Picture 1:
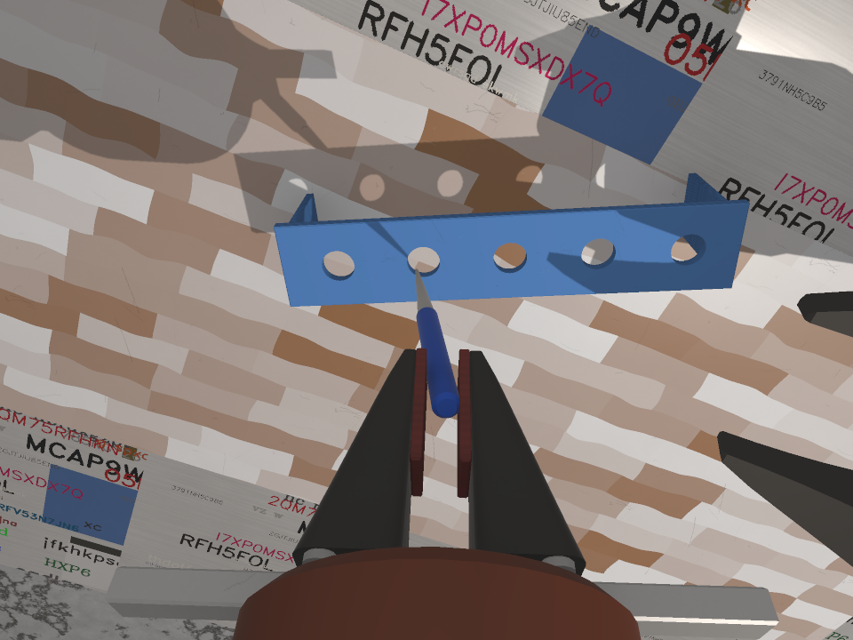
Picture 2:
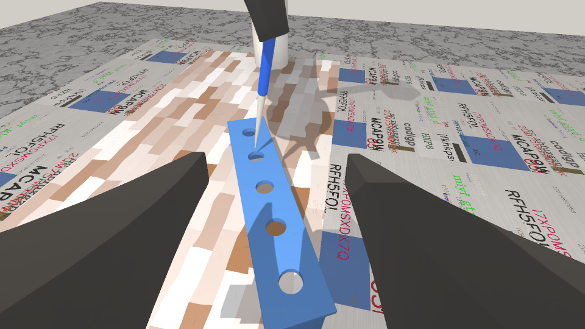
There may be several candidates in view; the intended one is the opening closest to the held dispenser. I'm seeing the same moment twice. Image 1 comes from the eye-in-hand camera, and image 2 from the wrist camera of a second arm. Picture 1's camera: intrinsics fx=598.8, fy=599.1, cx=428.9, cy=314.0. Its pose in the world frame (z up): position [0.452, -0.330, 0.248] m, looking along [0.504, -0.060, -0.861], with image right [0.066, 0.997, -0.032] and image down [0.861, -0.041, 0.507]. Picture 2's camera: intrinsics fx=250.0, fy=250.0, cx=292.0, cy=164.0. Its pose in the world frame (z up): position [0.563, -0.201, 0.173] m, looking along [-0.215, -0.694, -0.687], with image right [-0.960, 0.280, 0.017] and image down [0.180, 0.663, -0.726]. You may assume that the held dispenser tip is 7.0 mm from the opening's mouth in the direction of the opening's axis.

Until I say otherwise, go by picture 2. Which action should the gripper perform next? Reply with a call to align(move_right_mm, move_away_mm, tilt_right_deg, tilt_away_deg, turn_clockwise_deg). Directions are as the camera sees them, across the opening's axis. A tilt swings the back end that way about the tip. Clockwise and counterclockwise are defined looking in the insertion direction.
align(0.0, -2.2, -10, 6, 0)

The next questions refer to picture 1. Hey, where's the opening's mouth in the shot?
[423, 262]

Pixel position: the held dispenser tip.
[416, 270]

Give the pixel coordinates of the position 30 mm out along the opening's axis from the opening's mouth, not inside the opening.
[419, 301]

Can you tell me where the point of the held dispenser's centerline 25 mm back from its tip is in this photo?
[421, 292]

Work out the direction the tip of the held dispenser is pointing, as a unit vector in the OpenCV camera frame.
[-0.08, -0.36, 0.93]

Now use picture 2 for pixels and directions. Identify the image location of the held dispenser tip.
[255, 147]

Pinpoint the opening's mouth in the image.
[256, 156]

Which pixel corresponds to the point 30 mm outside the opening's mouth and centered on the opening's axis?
[252, 123]

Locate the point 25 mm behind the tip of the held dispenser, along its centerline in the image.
[258, 121]

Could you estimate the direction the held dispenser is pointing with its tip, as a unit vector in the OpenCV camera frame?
[-0.20, 0.66, 0.73]

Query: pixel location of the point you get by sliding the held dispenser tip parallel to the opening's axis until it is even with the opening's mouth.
[255, 154]

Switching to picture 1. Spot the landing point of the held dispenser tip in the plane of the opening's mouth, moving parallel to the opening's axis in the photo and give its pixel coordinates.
[417, 261]

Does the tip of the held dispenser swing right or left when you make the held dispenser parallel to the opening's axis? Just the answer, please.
Right

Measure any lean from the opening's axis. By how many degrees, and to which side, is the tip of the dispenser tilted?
5.5° to the left
